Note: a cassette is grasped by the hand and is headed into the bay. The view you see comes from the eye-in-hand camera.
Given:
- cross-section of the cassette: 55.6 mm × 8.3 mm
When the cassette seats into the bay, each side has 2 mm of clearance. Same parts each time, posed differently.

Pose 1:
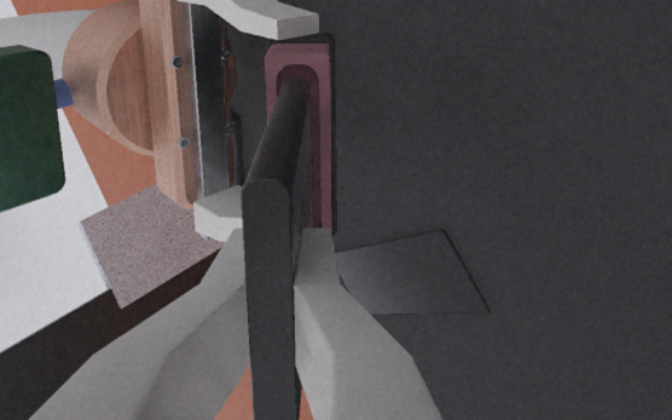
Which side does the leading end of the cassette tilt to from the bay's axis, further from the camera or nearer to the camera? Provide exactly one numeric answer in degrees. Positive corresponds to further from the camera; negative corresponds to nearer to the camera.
0
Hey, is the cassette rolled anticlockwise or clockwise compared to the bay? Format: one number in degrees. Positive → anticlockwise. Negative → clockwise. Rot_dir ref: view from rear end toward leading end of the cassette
0
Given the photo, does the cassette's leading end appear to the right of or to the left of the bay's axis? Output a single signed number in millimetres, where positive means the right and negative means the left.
0.0
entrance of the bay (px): (299, 160)
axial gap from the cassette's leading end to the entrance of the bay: 5.1 mm

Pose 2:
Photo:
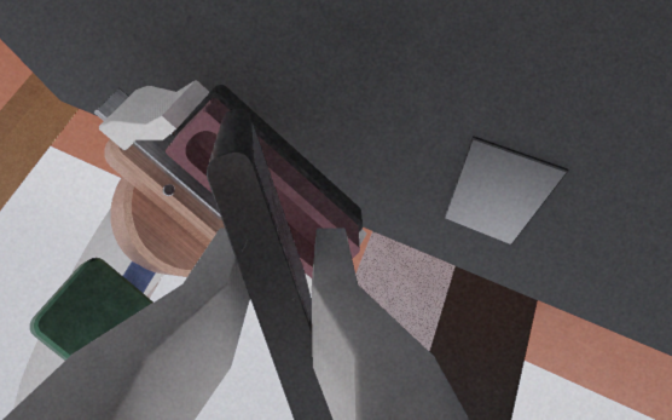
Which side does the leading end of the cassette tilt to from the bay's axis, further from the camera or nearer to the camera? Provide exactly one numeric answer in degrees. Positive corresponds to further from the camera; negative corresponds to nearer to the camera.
+14
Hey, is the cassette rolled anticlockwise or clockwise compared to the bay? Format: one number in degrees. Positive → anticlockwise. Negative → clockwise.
-28
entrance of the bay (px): (264, 201)
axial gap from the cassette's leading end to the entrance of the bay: 7.2 mm

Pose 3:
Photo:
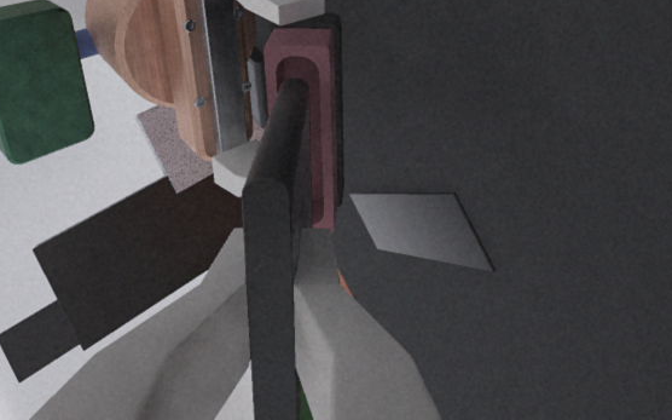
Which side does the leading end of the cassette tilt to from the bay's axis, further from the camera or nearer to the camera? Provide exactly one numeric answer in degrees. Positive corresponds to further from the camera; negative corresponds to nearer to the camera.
+12
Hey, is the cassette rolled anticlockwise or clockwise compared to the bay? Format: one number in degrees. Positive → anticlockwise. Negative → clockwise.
0
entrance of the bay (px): (301, 146)
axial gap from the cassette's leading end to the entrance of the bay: 7.9 mm

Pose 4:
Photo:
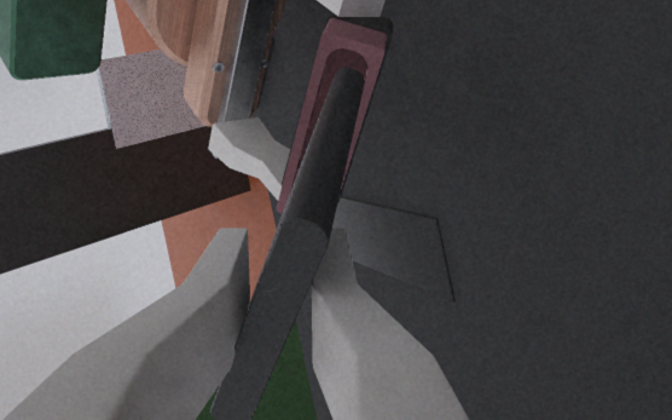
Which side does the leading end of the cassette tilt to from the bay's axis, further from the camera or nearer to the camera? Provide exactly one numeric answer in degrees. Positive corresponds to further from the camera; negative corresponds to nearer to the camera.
0
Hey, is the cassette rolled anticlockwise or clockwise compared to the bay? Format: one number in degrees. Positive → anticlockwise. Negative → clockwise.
-5
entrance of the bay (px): (325, 137)
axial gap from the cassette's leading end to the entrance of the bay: 11.5 mm
